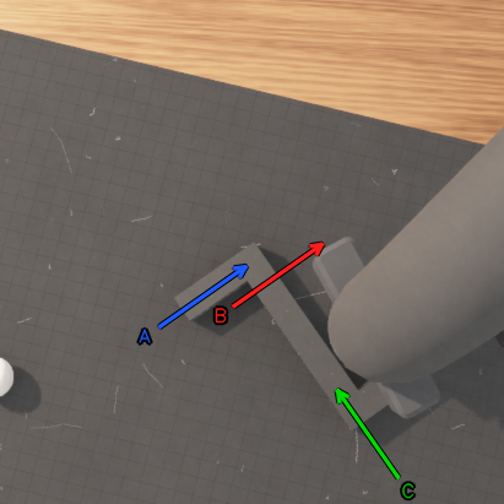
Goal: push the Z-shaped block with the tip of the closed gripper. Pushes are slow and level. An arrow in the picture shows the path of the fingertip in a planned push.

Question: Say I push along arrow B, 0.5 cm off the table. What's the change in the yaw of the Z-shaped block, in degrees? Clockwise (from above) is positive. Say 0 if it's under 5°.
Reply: 35
